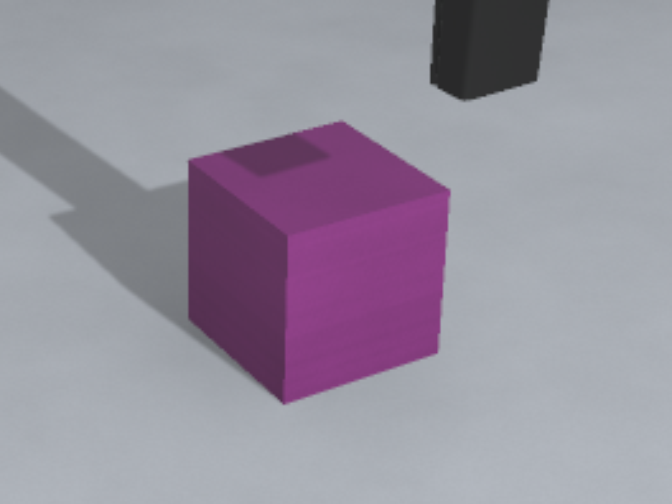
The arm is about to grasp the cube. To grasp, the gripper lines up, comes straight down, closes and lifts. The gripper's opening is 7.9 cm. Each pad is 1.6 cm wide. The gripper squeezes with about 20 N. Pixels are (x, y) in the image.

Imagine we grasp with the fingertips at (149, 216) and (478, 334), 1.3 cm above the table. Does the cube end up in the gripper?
Yes
